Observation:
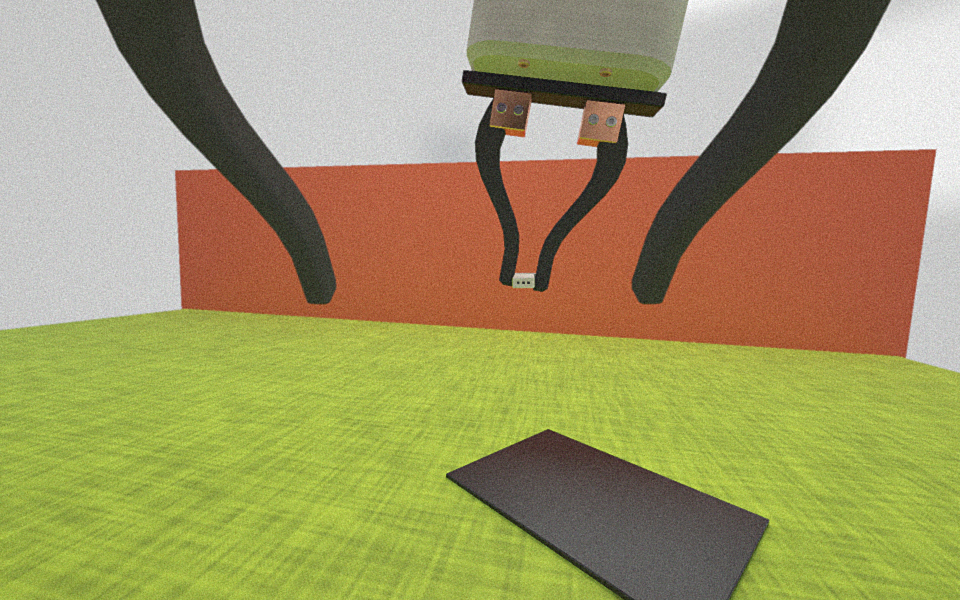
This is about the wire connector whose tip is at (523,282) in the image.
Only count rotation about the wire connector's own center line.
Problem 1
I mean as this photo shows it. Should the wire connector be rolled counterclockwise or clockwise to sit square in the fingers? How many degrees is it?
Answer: Clockwise, 11°

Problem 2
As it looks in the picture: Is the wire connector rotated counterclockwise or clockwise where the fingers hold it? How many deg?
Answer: Counterclockwise, 11°

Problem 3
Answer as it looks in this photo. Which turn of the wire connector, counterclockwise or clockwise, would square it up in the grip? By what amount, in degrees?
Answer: Clockwise, 11°
